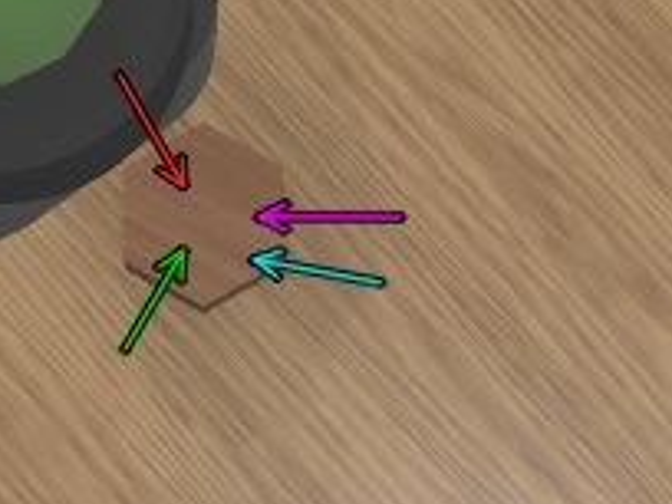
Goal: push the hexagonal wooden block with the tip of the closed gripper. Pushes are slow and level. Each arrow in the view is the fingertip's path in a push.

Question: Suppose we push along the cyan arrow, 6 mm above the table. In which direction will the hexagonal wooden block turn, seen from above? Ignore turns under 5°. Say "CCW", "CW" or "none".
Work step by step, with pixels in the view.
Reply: The push goes from [381, 282] to [254, 259].
In the view, it goes mostly left.
The center of mass is at [203, 219].
The push's line passes below the center of mass.
Pushing left, below the center of mass, turns it clockwise.
Answer: CW
